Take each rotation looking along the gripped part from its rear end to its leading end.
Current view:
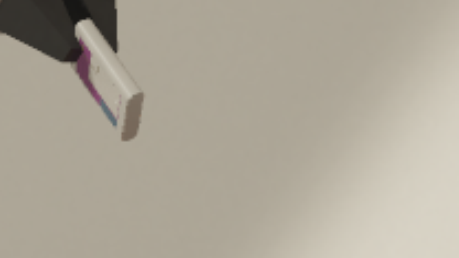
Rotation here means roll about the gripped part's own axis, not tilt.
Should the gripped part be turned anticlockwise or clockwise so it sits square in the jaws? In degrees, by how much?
anticlockwise, 29.5°
